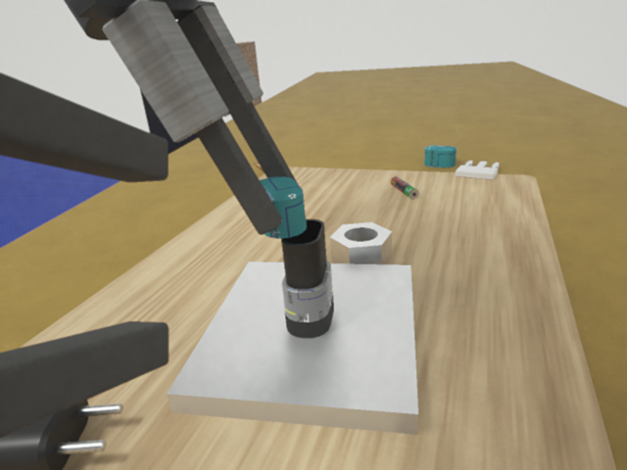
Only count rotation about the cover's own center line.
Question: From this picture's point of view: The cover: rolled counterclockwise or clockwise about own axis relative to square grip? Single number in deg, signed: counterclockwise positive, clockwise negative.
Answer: 28

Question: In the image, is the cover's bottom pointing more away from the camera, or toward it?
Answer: Away
